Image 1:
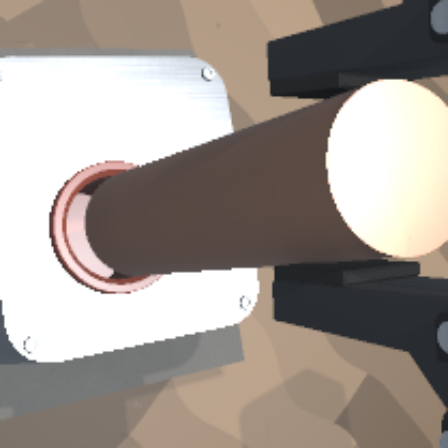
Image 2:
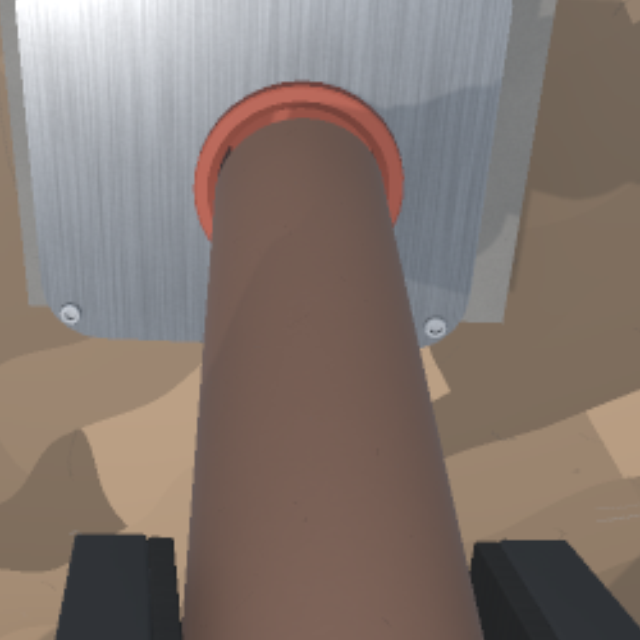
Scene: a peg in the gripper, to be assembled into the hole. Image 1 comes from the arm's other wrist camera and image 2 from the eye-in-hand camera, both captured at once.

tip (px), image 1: (138, 222)
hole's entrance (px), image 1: (120, 226)
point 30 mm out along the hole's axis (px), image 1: (168, 209)
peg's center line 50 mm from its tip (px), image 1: (217, 206)
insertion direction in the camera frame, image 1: [-0.61, 0.17, 0.77]
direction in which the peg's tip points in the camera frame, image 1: [-0.57, 0.11, 0.82]
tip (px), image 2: (298, 199)
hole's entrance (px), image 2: (297, 192)
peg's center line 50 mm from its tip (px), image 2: (309, 363)
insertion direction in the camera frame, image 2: [0.14, -0.55, 0.83]
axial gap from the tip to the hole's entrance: 7.7 mm
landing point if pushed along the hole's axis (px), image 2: (299, 183)
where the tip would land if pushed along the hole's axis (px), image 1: (126, 226)
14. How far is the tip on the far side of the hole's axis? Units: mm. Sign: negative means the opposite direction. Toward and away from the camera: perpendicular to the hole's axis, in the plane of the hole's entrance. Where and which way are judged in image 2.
-1.6
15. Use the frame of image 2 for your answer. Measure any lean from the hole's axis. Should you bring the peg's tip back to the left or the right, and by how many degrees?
The right, 3°
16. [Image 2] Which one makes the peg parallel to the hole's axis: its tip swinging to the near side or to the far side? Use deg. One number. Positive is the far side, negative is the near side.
4
